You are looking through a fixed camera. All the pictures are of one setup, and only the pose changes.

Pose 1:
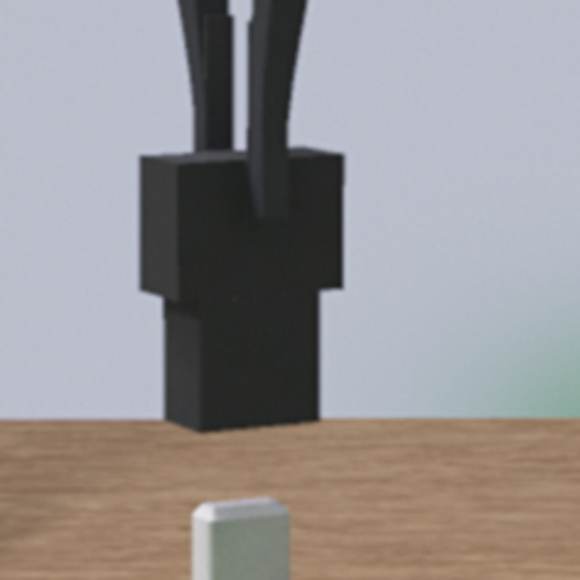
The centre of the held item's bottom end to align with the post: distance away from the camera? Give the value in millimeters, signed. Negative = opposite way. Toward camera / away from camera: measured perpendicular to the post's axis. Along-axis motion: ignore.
0.0
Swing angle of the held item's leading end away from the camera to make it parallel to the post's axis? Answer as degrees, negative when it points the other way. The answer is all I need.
0
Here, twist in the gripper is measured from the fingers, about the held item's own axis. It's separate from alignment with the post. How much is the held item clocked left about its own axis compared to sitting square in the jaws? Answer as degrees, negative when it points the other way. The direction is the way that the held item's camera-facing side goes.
0
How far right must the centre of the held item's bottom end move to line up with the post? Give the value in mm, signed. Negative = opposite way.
0.0
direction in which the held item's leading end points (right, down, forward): [0.01, 0.98, 0.19]
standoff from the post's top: 14.5 mm

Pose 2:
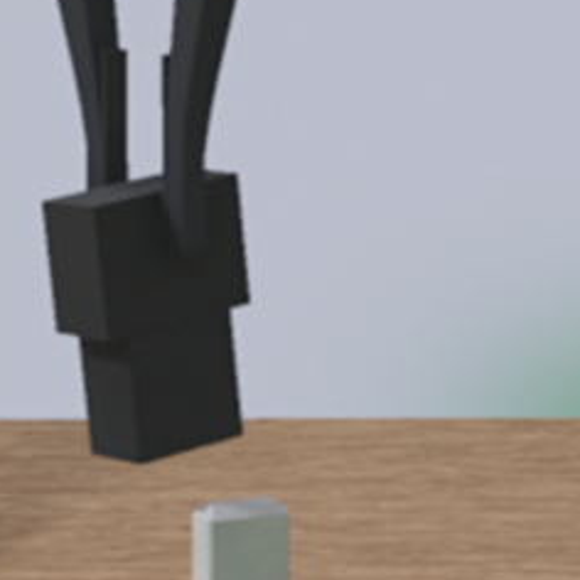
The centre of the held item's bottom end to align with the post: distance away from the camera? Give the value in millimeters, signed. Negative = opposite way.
-9.0
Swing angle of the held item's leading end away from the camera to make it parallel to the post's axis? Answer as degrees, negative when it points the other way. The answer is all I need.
-3
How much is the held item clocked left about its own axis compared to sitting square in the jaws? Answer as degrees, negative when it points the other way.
3
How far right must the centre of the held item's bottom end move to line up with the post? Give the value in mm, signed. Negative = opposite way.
13.1
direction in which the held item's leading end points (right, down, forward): [0.11, 0.96, 0.24]
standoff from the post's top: 8.6 mm

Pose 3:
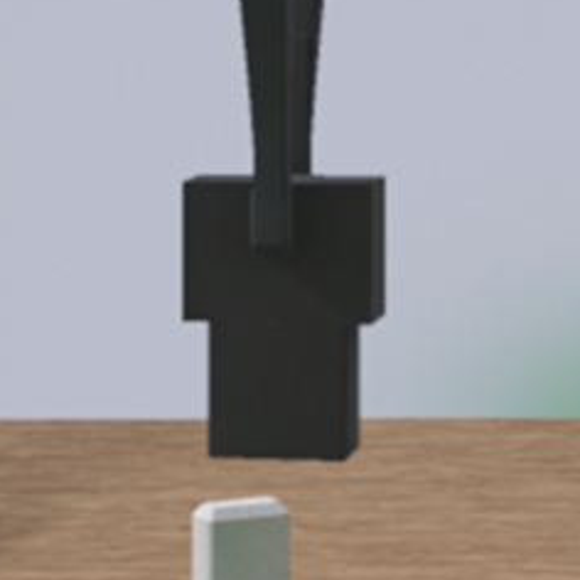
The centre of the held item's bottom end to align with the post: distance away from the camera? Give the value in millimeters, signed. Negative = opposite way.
15.5
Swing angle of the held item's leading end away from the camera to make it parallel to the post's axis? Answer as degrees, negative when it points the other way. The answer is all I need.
1
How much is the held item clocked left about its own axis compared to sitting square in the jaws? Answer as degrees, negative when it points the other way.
0
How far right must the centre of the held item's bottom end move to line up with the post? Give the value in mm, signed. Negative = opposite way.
-7.4
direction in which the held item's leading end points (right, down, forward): [0.01, 0.99, 0.17]
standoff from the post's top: 11.9 mm

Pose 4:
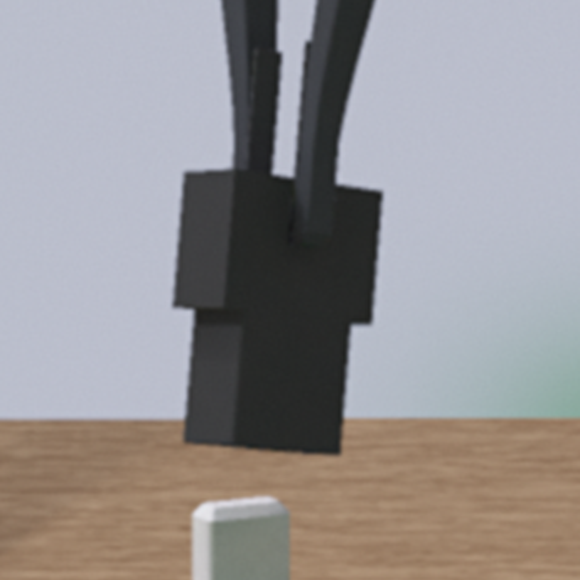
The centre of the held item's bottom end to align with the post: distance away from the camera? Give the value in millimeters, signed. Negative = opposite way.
6.4
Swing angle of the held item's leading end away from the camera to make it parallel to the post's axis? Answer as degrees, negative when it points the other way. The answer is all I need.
12
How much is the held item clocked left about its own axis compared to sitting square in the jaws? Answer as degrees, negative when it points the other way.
-5
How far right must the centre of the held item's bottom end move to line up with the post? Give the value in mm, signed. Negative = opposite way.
-3.5
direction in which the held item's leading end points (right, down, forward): [-0.08, 1.00, -0.01]
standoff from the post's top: 10.6 mm
